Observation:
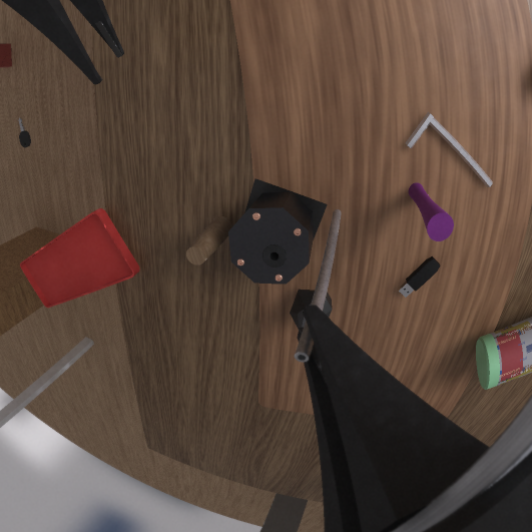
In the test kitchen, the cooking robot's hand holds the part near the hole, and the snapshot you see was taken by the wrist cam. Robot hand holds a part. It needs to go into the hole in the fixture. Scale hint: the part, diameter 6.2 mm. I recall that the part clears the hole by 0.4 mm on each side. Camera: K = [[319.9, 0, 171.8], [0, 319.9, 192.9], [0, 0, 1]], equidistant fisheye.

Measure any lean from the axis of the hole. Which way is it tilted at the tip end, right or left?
right

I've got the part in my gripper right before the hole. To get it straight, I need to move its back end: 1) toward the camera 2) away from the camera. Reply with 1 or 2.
1

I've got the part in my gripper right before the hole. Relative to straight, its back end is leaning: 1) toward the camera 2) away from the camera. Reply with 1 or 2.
2

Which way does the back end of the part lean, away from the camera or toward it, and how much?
Away from the camera, 10 degrees.

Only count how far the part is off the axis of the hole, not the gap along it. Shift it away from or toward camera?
Away

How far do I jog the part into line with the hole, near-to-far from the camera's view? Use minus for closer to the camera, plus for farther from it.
+45.0 mm

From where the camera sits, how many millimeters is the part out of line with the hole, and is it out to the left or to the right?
39.4 mm, to the right

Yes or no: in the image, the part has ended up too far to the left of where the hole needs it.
No

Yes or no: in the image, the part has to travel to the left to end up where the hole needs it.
Yes
